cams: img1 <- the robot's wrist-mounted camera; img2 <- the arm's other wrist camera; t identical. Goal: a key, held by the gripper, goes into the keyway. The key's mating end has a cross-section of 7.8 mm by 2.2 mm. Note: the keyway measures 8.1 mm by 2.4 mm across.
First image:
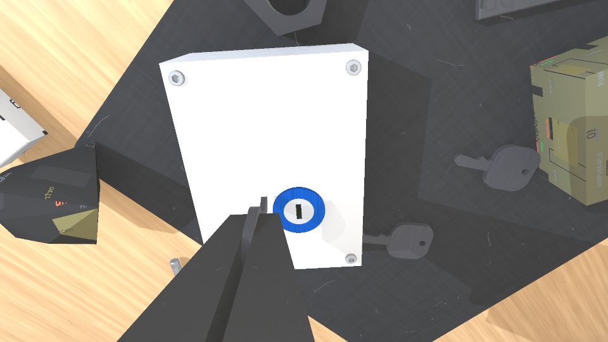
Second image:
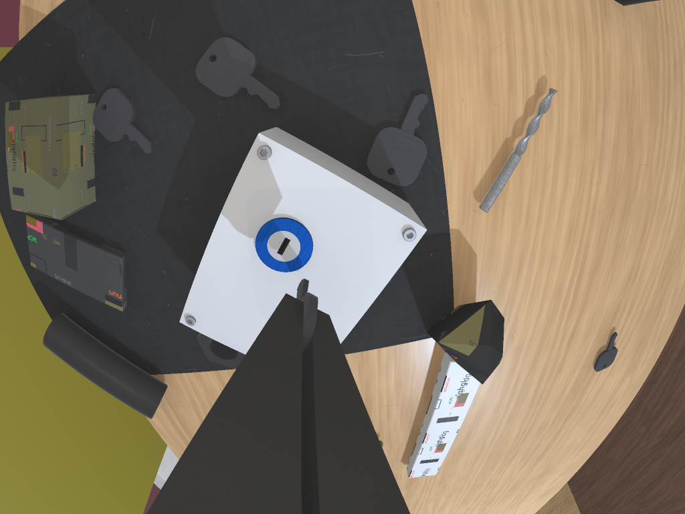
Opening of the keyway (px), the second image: (283, 246)
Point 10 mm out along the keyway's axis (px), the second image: (279, 257)
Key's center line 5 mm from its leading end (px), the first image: (263, 205)
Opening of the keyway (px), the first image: (298, 211)
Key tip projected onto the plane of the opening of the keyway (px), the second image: (303, 279)

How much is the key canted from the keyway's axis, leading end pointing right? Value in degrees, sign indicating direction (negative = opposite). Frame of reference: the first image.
0
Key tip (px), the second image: (302, 282)
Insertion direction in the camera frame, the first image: [-0.02, -0.44, 0.90]
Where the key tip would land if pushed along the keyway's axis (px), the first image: (265, 195)
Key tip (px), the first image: (264, 198)
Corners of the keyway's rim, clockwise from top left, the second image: (285, 237), (290, 240), (282, 255), (276, 252)
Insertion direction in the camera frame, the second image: [-0.02, -0.44, 0.90]

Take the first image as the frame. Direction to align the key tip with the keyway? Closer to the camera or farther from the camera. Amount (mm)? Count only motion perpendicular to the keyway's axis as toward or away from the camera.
7.1 mm farther

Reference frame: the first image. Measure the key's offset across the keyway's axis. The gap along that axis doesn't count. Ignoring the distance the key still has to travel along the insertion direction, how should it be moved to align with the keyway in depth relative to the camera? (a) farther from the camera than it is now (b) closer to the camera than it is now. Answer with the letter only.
a
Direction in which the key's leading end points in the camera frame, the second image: [-0.02, -0.44, 0.90]
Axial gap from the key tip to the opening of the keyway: 3.0 mm
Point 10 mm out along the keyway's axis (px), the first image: (298, 224)
